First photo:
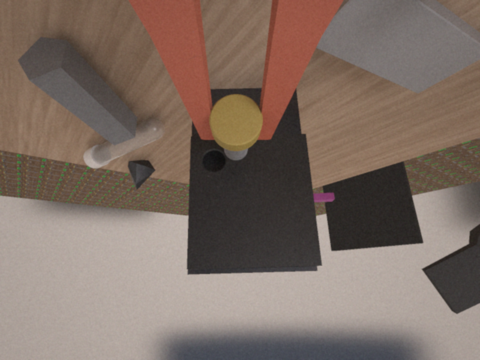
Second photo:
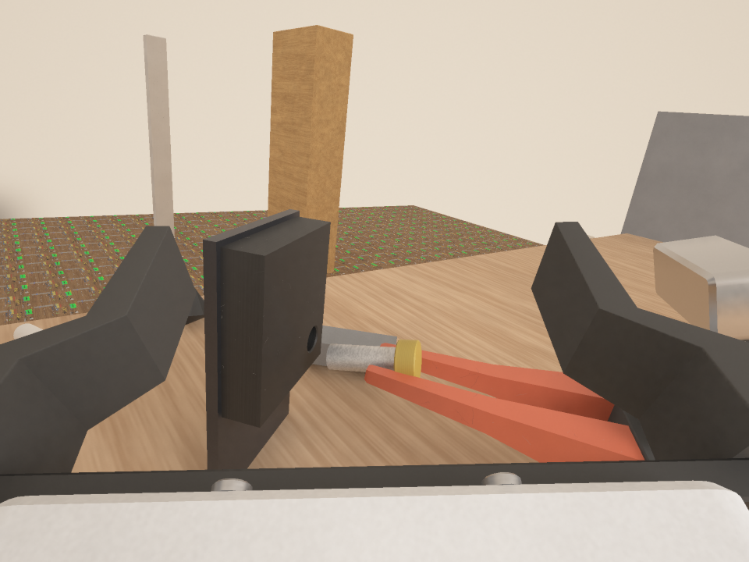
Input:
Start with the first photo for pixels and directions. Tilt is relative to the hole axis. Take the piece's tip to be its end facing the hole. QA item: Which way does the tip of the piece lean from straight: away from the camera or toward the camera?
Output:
The tip leans 10.2° away from the camera.

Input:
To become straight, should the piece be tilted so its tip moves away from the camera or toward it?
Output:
It should be tilted so its tip moves toward the camera.

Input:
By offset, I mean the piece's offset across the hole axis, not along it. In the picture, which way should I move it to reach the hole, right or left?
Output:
left

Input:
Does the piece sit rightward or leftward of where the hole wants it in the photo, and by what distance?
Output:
Rightward, 12.1 mm
